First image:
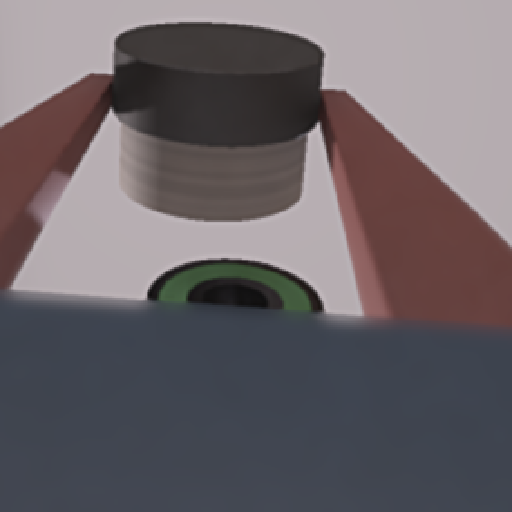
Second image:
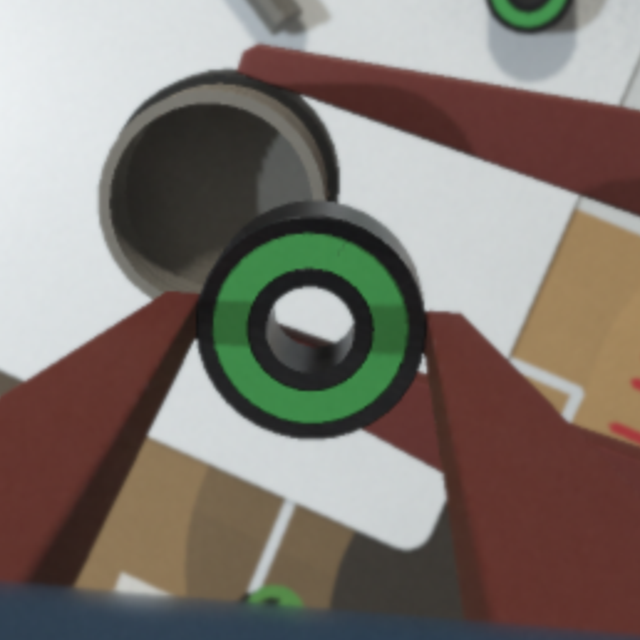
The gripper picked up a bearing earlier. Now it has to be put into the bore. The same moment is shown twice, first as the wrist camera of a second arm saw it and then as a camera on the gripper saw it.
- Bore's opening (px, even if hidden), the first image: (211, 182)
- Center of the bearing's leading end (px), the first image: (235, 301)
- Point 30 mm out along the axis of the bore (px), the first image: (201, 339)
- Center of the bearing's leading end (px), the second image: (315, 307)
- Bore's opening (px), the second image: (210, 206)
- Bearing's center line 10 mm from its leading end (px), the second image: (310, 327)
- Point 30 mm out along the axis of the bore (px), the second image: (176, 251)
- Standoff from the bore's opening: 12 mm
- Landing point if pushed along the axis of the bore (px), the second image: (318, 285)
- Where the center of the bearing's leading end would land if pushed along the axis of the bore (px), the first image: (240, 229)
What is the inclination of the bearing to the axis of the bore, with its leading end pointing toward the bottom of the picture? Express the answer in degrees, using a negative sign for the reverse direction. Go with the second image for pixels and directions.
0.5
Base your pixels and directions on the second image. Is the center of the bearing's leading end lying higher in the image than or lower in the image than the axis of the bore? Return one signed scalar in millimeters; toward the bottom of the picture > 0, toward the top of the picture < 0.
11
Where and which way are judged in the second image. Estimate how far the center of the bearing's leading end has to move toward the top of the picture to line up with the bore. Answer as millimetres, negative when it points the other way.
11
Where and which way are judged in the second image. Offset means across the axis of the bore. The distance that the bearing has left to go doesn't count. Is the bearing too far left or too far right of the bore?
right
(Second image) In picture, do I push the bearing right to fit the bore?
No
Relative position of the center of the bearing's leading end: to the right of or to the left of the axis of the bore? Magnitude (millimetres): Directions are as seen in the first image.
Right, 5 mm
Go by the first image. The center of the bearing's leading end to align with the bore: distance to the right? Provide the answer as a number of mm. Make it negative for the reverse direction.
-5
